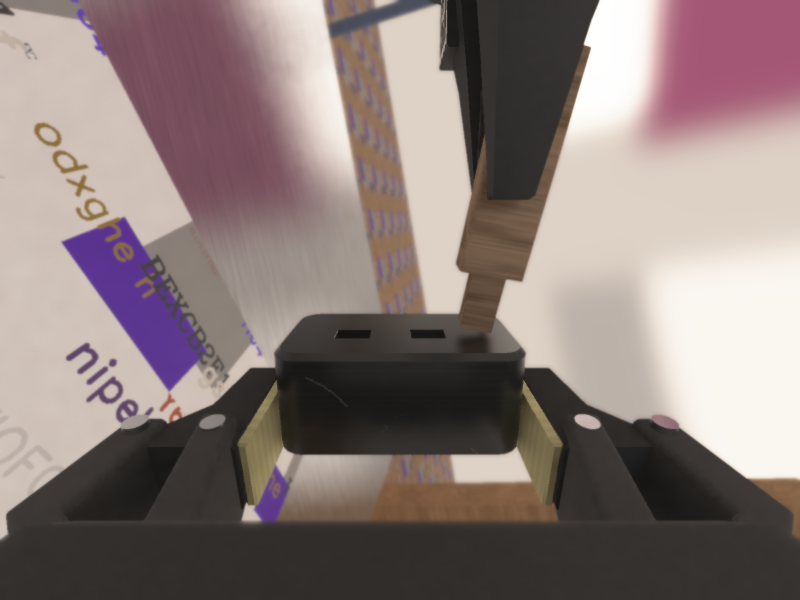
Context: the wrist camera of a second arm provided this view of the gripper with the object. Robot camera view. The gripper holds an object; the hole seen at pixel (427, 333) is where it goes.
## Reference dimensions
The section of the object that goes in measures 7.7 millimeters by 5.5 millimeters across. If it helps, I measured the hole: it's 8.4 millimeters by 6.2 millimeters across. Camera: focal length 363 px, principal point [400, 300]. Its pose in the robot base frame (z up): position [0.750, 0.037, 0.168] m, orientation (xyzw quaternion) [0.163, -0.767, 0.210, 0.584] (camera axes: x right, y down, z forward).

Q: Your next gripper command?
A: Swing the object's back end 10° to the left and 3° away from the viewer, pivoting on its tip. Shift the object 11.3 mm to the left and 2.6 mm toward the viewer. Then push it straight in.
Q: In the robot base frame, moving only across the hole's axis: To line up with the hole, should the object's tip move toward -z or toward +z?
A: -z
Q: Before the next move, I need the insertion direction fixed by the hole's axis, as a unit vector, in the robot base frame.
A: [-0.69, 0.69, -0.19]
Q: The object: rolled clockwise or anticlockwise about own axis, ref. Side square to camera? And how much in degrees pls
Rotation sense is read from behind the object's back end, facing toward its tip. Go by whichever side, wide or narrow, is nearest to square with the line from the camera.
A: 16° anticlockwise
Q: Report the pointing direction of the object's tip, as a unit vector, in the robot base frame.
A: [-0.70, 0.62, -0.36]
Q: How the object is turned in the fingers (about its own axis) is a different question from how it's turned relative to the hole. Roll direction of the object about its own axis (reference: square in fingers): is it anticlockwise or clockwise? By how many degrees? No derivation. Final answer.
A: 0°
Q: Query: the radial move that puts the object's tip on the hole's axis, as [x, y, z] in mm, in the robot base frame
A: [3.7, 0.7, -11.0]
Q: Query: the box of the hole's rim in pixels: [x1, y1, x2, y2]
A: [410, 329, 445, 338]
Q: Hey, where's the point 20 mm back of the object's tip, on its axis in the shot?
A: [494, 248]
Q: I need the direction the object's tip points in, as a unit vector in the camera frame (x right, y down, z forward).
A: [-0.17, 0.93, 0.34]
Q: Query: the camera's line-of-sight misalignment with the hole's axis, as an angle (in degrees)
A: 70
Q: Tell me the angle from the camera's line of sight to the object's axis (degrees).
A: 69
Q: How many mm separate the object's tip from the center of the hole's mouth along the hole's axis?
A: 1.6 mm
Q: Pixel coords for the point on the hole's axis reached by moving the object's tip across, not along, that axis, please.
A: [427, 327]
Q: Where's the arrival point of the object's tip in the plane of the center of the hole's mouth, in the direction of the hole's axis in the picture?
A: [473, 332]
